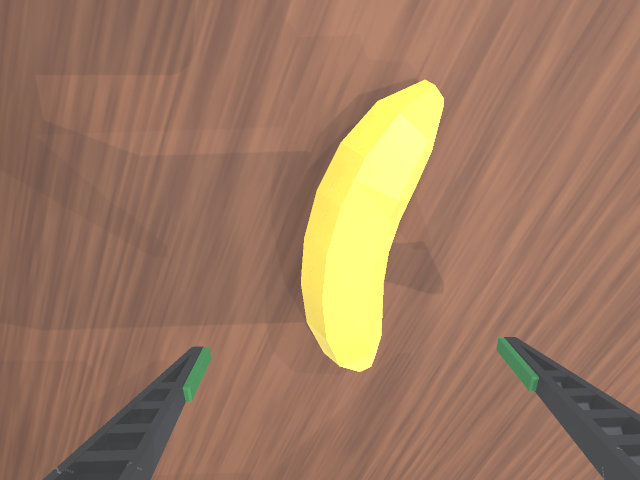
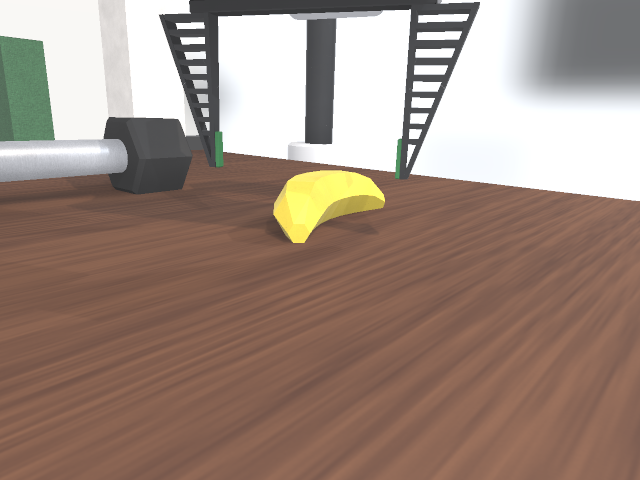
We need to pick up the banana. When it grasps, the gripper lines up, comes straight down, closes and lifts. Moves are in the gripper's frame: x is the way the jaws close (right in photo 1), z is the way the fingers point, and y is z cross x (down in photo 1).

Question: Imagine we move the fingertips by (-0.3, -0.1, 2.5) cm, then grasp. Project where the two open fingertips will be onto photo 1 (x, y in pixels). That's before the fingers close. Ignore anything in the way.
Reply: (222, 310) and (458, 303)

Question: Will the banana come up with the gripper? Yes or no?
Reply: Yes
